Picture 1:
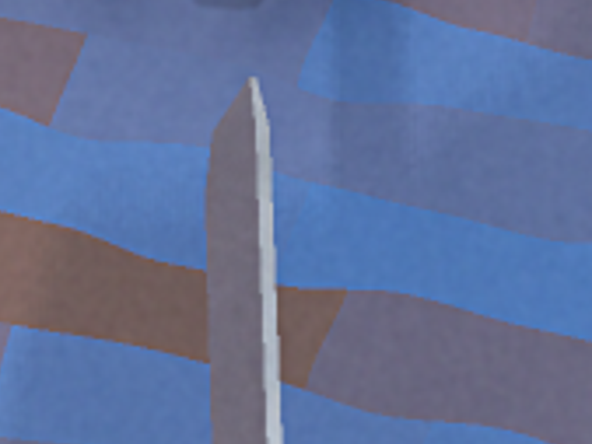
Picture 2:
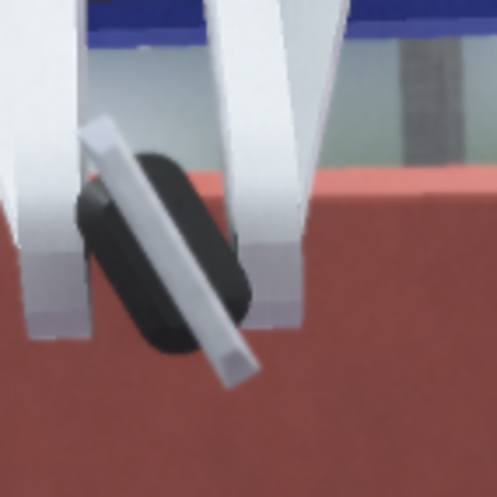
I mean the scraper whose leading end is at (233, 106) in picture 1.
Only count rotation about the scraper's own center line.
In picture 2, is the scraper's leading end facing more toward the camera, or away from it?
Toward
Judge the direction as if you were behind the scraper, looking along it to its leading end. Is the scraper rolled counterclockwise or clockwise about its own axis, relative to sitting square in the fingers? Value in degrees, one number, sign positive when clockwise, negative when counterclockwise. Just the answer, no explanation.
28
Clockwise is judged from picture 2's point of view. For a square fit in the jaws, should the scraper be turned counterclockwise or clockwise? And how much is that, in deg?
Clockwise, 28°
